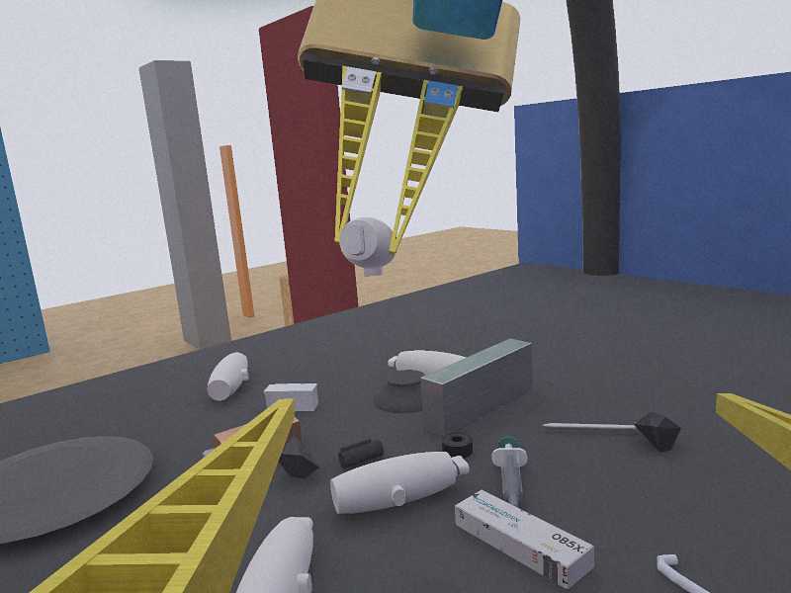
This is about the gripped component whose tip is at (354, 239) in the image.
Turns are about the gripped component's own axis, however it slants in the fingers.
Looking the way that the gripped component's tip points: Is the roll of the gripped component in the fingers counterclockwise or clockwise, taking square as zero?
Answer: clockwise

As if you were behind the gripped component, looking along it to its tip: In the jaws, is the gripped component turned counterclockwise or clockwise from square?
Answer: clockwise

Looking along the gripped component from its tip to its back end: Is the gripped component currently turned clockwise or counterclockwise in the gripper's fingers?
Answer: counterclockwise

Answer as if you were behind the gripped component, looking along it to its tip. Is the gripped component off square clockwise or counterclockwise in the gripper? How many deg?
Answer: clockwise, 13.1°
